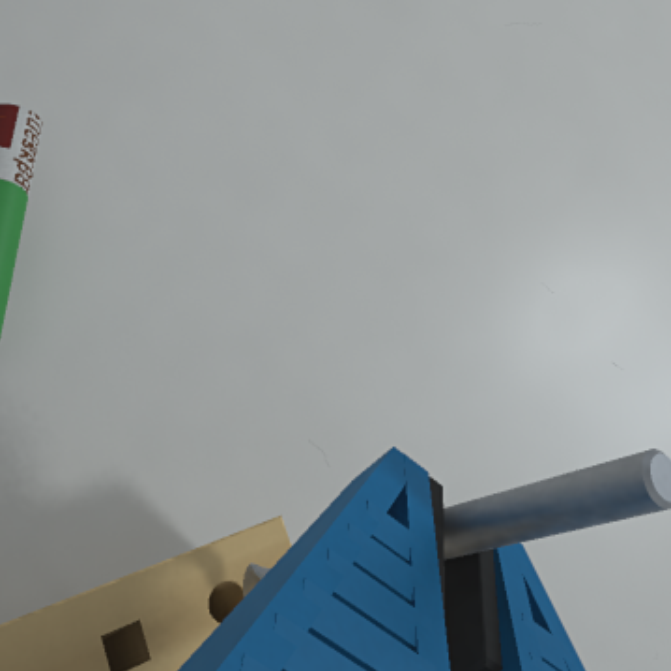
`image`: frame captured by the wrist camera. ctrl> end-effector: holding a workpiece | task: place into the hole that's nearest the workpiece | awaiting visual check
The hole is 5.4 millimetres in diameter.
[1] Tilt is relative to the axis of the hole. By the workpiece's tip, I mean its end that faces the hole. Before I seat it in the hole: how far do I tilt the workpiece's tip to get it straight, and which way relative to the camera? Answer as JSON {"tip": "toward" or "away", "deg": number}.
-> {"tip": "away", "deg": 4}

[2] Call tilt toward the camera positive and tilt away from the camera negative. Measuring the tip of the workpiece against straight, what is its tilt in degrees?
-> +4°

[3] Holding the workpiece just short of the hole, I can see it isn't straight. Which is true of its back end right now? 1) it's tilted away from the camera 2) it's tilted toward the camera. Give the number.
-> 1

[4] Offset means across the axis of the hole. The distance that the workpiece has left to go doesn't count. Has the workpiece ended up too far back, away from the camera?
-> Yes

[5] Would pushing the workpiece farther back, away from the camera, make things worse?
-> Yes

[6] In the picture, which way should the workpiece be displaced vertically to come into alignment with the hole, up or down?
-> Down

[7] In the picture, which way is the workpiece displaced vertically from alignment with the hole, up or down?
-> Up

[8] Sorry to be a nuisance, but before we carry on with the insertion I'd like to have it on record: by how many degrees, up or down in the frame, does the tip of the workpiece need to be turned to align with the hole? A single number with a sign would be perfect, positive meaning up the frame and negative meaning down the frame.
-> -6°

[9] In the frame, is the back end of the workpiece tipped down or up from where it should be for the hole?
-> down
